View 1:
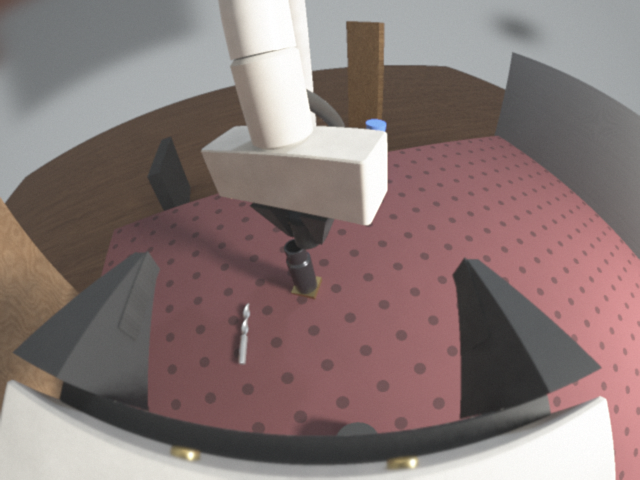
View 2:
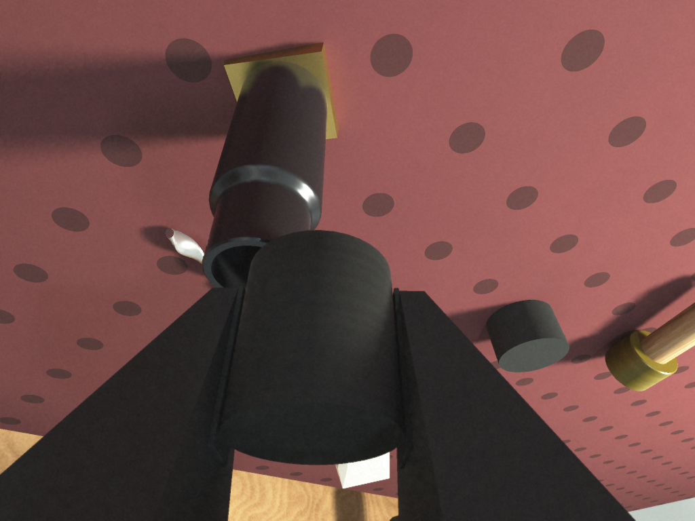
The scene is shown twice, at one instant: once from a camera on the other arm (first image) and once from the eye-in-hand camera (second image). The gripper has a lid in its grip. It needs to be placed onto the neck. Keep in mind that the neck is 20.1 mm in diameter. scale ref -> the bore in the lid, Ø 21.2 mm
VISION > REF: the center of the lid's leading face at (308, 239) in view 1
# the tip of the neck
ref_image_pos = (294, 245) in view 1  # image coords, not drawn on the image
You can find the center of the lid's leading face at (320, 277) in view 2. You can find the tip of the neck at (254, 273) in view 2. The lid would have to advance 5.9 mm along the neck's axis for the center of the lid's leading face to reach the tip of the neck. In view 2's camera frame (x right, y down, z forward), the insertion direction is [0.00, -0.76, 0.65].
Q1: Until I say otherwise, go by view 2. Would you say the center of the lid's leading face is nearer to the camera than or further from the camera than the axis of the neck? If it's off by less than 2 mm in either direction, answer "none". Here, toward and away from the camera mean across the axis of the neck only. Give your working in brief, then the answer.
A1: View 2: leading end at (320, 277), neck at (254, 273)
View 1: leading end at (308, 239), neck at (294, 245)
Let g be the gap along the axis, d the offset away from view 2's camera, and s the offset to the right in view 2
s ≈ 12.0 mm
In view 2 it looks -1.2 mm out along the axis: 0.79 g + 0.61 d - 0.05 s = -1.2
In view 1 it looks 1.5 mm out along the axis: 0.72 g - 0.44 d - 0.54 s = 1.5
Solving: g = 5.9 mm, d = -8.6 mm
Answer: Nearer

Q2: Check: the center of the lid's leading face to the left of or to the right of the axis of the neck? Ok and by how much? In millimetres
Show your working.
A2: Leading end at (320, 277), neck at (254, 273)
Gap along the axis ≈ 5.9 mm
Pushed straight on, it lands at (321, 252)
Its miss has a component of 64.4 px to the right
Scale that way ≈ 5.35 px/mm
Offset = 64.4 / 5.35 = 12.0 mm
Answer: 12.0 mm right

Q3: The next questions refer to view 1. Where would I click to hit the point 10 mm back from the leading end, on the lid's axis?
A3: (306, 231)

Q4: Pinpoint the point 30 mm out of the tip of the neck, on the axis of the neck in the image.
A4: (286, 221)

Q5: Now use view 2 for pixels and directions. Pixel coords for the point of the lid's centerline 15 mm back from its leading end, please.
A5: (316, 355)

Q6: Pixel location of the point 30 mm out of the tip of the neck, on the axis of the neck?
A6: (227, 430)

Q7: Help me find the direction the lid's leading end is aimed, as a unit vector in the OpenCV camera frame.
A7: [0.00, -0.76, 0.65]

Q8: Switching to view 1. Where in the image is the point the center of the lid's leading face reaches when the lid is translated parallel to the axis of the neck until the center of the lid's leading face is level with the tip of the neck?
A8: (309, 244)

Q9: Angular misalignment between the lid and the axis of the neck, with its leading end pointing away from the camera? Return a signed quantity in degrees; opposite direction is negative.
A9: 0
